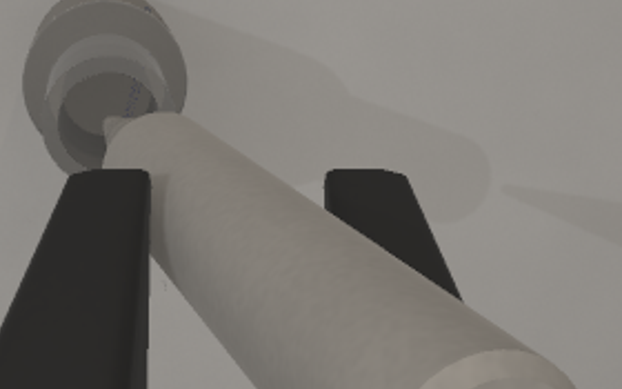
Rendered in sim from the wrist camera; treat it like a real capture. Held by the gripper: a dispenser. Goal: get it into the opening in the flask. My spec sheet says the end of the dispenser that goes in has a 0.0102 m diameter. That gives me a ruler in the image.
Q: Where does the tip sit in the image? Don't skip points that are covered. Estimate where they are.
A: (110, 123)
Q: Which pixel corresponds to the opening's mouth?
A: (109, 122)
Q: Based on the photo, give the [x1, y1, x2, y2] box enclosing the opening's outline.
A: [58, 72, 160, 172]
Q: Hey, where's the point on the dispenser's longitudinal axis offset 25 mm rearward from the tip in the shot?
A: (160, 169)
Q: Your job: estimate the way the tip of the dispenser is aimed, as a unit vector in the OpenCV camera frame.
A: [-0.33, -0.12, 0.94]
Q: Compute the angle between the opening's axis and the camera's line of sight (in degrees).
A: 12
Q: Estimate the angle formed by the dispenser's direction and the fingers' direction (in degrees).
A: 53
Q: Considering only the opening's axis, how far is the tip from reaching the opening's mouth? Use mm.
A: Unclear from nearly end-on: roughly 0 to 14 mm. A side view would help.
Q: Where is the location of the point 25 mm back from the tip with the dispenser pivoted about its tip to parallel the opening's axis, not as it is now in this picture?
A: (115, 172)
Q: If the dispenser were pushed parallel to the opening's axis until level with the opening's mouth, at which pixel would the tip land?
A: (108, 107)
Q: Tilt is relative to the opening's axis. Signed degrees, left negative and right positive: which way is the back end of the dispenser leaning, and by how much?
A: +11°
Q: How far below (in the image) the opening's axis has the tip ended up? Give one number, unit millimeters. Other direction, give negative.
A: -2.2
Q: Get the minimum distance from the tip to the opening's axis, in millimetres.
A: 2.2
